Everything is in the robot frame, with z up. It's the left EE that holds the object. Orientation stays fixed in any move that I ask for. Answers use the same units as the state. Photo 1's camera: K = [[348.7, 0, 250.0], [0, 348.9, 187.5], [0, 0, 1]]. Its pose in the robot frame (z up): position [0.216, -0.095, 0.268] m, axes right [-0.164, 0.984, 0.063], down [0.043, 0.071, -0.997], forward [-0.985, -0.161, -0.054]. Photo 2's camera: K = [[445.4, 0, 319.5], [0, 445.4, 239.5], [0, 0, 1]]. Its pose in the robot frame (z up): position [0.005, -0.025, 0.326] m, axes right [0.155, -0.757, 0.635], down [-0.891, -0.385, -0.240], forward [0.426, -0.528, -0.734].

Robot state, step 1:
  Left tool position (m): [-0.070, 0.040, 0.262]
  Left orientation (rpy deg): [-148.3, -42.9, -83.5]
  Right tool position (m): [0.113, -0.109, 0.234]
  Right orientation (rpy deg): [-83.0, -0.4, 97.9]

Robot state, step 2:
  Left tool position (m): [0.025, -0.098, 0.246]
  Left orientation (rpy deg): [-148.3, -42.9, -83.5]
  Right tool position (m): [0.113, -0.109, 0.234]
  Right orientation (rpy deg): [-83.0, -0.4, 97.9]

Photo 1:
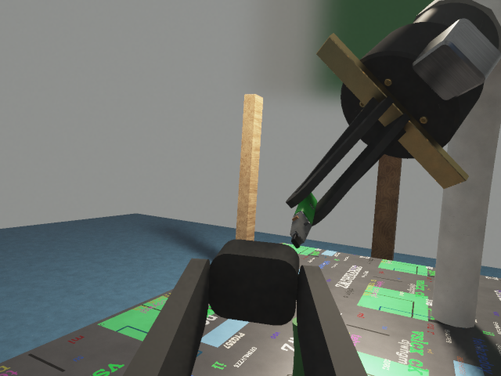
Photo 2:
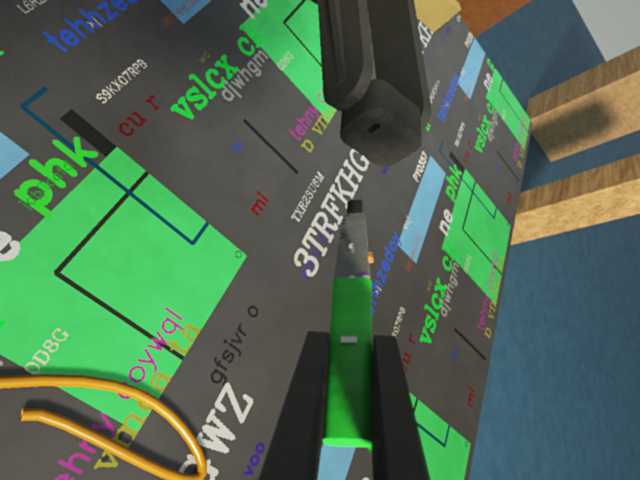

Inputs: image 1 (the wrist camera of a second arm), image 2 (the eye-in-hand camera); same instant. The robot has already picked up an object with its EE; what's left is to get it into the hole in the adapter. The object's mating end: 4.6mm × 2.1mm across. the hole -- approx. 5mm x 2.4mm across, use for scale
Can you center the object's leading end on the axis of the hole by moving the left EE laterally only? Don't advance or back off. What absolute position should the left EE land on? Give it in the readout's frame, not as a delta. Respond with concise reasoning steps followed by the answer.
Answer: Now at [0.025, -0.098, 0.246]
Move by [0.000, -0.003, 0.004]
x: 0.025 + 0.000 = 0.025
y: -0.098 - 0.003 = -0.101
z: 0.246 + 0.004 = 0.250
Answer: [0.025, -0.101, 0.250]
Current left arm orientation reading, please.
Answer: [-148.3, -42.9, -83.5]
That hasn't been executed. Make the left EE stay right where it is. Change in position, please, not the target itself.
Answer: [0.000, 0.000, 0.000]
